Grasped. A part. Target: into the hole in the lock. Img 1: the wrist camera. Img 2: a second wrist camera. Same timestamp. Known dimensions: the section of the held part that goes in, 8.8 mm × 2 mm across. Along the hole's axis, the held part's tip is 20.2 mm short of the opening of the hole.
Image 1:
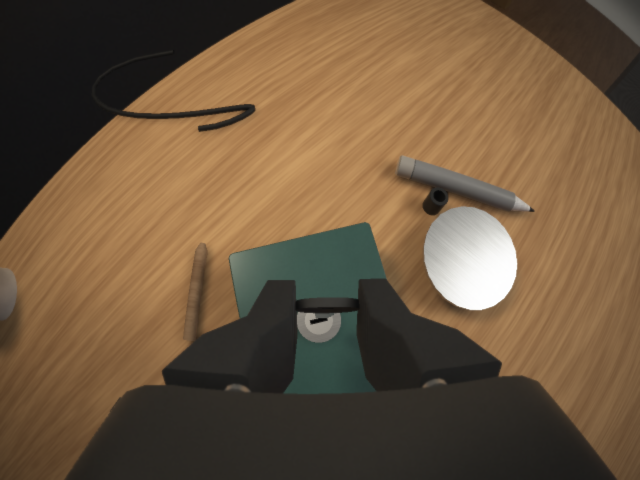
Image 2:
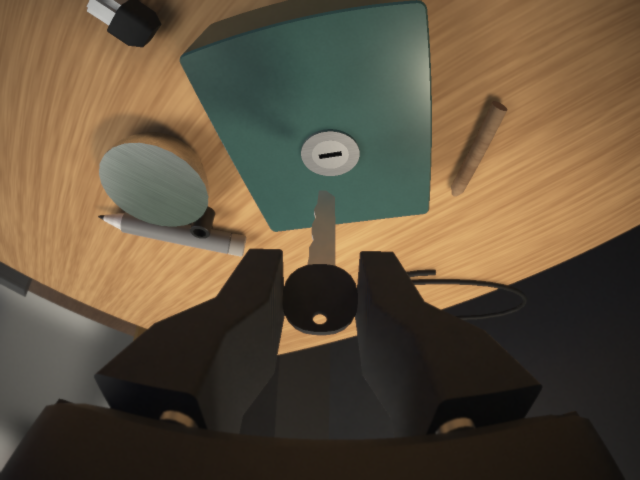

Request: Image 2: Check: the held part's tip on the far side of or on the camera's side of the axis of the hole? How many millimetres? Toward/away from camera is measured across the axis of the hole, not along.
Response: far side, 0.6 mm
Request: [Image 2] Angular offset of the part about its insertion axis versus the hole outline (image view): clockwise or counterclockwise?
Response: clockwise
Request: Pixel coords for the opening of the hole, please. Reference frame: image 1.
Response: (318, 320)
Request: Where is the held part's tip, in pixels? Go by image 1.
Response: (324, 316)
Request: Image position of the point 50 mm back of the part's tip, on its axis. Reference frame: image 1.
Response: (328, 303)
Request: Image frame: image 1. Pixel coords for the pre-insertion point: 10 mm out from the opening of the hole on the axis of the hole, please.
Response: (318, 319)
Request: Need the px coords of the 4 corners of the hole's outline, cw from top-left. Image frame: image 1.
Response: (309, 320), (326, 316), (328, 320), (310, 324)
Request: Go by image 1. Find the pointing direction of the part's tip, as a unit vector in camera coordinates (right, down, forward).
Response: [0.01, 0.32, 0.95]
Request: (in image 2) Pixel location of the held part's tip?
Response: (322, 192)
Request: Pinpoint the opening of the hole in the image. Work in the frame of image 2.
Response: (330, 155)
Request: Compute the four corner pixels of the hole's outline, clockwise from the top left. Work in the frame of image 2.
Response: (318, 154), (341, 151), (342, 155), (319, 159)
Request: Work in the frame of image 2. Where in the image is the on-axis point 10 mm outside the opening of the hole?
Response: (330, 171)
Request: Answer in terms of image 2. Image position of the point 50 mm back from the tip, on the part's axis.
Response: (319, 326)
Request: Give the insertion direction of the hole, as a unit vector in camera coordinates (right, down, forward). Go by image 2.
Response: [0.03, -0.82, 0.58]
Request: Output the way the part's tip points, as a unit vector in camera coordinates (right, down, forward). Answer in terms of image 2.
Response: [0.03, -0.82, 0.58]
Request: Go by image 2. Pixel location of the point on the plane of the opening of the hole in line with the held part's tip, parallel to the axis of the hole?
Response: (323, 156)
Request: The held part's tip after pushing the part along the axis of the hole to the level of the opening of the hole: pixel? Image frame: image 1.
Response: (324, 319)
